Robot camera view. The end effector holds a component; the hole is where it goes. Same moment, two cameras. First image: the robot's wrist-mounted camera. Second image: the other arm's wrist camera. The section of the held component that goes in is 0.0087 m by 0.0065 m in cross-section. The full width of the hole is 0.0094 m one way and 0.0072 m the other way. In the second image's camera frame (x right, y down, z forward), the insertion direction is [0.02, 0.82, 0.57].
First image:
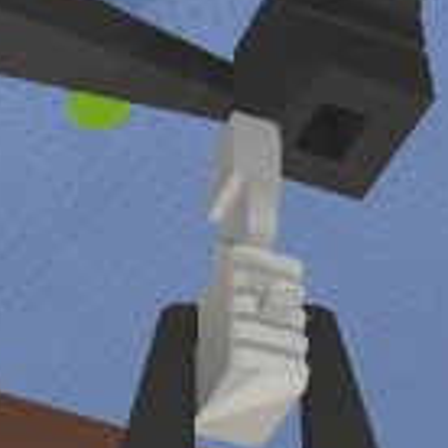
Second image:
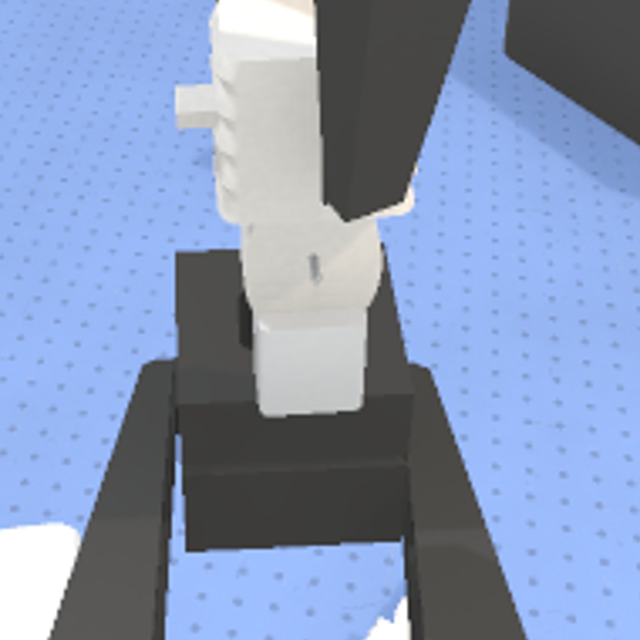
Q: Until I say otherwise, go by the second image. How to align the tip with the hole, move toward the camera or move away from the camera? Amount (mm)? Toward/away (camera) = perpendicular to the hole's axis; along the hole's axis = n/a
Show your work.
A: The second image: tip at (307, 383), hole at (287, 318)
The first image: tip at (244, 139), hole at (332, 132)
Let g be the gap along the axis, d the offset away from the second image's camera, and s the offset to the right in the second image
s ≈ 1.9 mm
In the second image it looks -5.4 mm out along the axis: 0.67 g + 0.74 d - 0.01 s = -5.4
In the first image it looks -11.1 mm across the axis (right is positive): 0.82 d - 0.57 s = -11.1
Solving: g = 5.5 mm, d = -12.2 mm
So: Away, 12.2 mm
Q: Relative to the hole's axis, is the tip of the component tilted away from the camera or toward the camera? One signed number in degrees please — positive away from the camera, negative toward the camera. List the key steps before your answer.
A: If it were straight, the component would be seen about 40° from end-on
It's seen about 40° from end-on
Its rear end leans 40 - 40 = 0°
So: 0
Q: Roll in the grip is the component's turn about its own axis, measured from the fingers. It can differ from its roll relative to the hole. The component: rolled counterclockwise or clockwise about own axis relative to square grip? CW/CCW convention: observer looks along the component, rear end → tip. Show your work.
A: Across its tip, its midline runs from (258, 387) to (355, 380)
Square in the fingers, that would run from (263, 401) to (349, 367)
So it's rolled about 22° clockwise
So: Clockwise
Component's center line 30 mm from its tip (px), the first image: (246, 340)
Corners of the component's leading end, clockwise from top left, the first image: (233, 111), (279, 124), (254, 166), (209, 154)
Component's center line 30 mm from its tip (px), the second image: (313, 112)
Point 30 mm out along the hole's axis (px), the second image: (290, 69)
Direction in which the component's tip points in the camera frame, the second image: [0.02, 0.82, 0.57]
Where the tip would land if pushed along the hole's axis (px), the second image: (306, 425)
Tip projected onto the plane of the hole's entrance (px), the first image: (243, 108)
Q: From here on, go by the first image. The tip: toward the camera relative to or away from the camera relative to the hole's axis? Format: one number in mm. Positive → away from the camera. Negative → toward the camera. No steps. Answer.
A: -5.0
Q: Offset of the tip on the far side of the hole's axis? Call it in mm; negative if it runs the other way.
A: -5.0
